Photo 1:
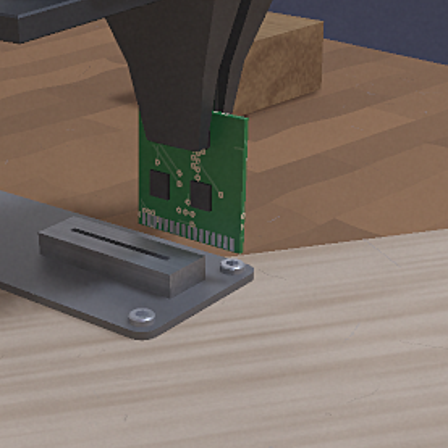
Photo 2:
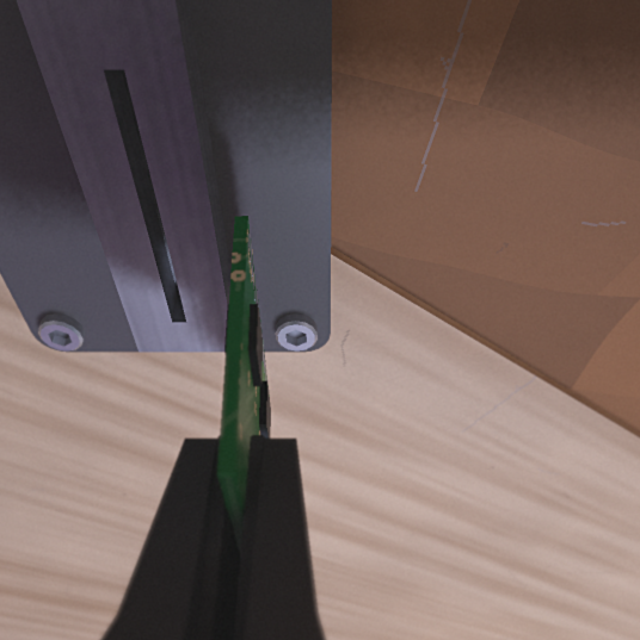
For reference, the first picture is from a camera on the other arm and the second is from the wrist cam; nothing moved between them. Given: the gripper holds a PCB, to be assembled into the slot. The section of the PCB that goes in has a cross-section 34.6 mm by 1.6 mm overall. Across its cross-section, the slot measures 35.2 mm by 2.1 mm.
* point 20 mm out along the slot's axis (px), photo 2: (124, 337)
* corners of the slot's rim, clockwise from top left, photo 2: (103, 69), (124, 69), (186, 322), (172, 322)
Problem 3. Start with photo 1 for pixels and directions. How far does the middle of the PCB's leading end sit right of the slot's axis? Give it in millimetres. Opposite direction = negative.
19.1
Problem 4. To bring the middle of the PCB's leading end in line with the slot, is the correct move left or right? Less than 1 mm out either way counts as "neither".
left
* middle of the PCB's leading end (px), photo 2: (255, 319)
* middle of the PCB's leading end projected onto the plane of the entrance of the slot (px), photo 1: (189, 243)
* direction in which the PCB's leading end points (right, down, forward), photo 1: [0.04, 0.91, 0.42]
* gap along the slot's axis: 1.6 mm
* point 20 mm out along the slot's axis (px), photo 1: (116, 175)
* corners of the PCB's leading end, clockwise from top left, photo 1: (138, 224), (141, 222), (243, 252), (239, 254)
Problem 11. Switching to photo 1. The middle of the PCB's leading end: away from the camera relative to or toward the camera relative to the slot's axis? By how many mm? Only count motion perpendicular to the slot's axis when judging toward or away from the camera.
toward, 1.4 mm
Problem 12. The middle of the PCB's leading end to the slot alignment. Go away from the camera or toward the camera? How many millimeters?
away, 1.4 mm
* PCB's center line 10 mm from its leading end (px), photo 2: (253, 373)
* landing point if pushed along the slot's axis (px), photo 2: (255, 311)
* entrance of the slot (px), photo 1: (118, 243)
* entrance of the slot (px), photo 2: (152, 218)
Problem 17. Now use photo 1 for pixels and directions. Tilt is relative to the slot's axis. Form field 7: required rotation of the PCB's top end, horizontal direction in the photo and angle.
Left, 2°
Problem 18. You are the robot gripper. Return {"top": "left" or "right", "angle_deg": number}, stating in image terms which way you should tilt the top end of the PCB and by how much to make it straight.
{"top": "left", "angle_deg": 2}
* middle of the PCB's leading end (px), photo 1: (189, 238)
